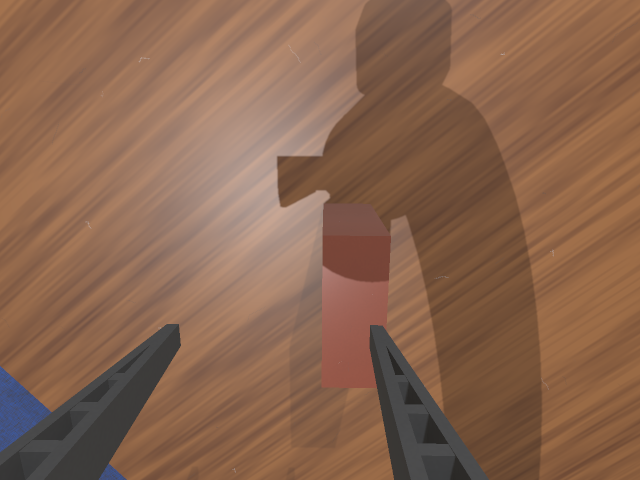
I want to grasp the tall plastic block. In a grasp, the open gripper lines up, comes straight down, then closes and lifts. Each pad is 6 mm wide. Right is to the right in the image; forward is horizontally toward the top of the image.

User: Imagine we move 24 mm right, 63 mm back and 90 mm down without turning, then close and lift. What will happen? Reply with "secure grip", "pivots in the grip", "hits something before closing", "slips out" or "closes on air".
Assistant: closes on air

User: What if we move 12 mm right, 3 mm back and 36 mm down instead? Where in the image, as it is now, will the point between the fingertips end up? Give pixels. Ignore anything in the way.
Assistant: [322, 295]

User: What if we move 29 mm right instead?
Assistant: [383, 336]
